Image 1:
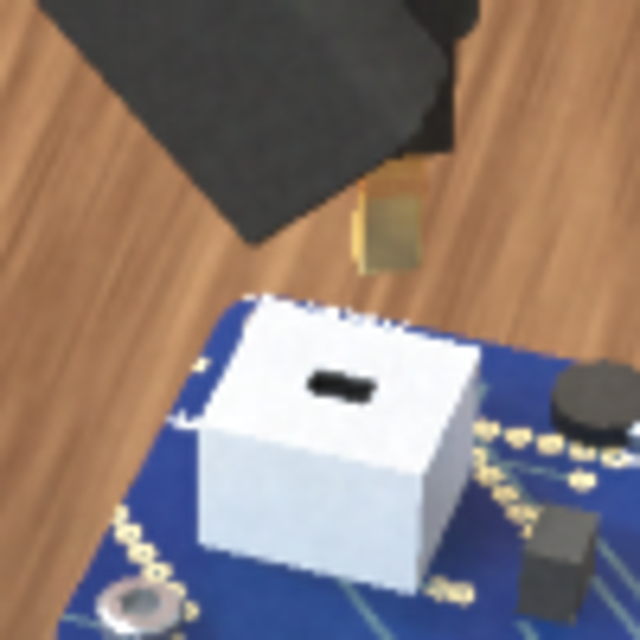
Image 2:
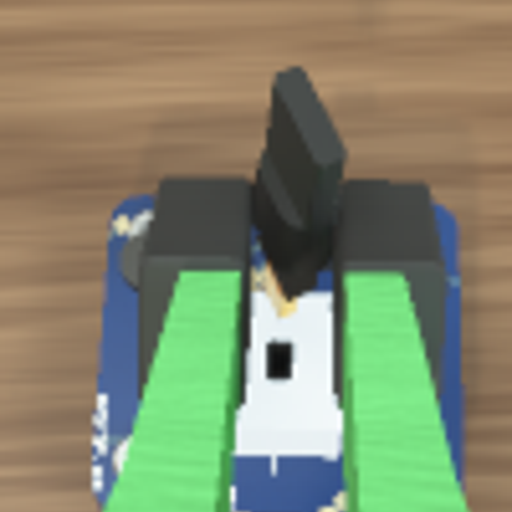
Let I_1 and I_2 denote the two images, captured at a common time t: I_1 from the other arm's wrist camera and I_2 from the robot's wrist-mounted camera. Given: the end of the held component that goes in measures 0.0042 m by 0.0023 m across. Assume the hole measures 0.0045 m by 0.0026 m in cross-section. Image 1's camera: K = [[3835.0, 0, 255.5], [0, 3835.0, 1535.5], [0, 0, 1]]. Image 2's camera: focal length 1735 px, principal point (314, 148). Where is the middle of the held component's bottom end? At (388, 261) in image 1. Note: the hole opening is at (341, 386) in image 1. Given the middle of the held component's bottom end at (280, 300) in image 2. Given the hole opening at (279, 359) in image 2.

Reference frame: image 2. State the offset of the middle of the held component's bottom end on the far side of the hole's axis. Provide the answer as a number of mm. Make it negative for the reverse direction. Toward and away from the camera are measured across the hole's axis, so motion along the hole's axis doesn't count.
3

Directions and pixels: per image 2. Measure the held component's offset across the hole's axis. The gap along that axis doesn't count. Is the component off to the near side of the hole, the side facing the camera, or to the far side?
far

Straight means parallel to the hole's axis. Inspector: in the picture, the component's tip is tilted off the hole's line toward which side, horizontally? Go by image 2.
Left

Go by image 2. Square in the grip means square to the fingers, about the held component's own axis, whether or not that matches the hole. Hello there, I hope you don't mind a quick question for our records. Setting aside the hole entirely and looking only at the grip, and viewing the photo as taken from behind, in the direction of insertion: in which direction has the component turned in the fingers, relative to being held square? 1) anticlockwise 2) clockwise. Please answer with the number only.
1

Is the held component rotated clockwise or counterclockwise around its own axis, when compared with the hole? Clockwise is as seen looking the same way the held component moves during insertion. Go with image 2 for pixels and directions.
counterclockwise

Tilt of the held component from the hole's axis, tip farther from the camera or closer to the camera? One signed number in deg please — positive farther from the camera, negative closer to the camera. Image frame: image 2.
0
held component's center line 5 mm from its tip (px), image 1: (390, 199)
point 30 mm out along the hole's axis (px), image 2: (280, 256)
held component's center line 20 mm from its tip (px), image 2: (292, 224)
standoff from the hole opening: 11 mm
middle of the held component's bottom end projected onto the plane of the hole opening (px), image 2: (280, 335)
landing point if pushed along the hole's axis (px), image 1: (381, 395)
